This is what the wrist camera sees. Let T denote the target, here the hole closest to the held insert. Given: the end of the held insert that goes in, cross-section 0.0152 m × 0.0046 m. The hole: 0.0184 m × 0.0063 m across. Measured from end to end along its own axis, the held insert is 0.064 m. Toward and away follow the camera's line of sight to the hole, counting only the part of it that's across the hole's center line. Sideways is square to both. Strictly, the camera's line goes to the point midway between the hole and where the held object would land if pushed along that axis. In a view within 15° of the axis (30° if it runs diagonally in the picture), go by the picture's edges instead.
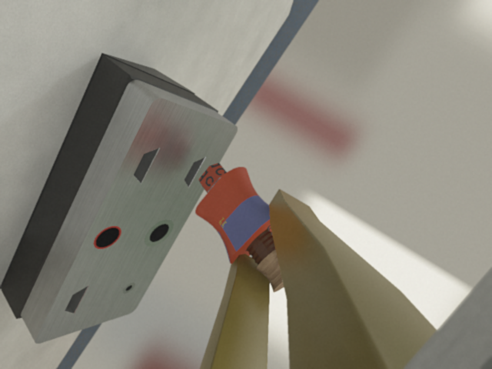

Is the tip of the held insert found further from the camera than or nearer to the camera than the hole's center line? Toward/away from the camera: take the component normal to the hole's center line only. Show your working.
Tip at (206, 173), hole at (193, 171)
Gap along the axis ≈ 8.9 mm
Pushed straight in, it lands at (195, 163)
Its miss has a component of 4.0 px nearer to the camera
Scale that way ≈ 1.16 px/mm
Offset = 4.0 / 1.16 = 3.4 mm
=> Nearer

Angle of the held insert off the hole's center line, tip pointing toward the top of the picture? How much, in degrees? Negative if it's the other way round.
11

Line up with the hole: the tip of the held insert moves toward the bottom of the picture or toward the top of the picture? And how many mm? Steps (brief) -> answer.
Tip at (206, 173), hole at (193, 171)
Gap along the axis ≈ 8.9 mm
Pushed straight in, it lands at (195, 163)
Its miss has a component of 7.9 px toward the top of the picture
Scale that way ≈ 1.98 px/mm
Offset = 7.9 / 1.98 = 4.0 mm
=> Down, 4.0 mm
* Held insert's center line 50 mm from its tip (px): (268, 253)
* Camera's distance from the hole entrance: 17.7 cm
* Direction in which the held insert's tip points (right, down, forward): [-0.58, -0.70, 0.42]
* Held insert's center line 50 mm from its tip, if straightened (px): (282, 237)
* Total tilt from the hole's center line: 11°
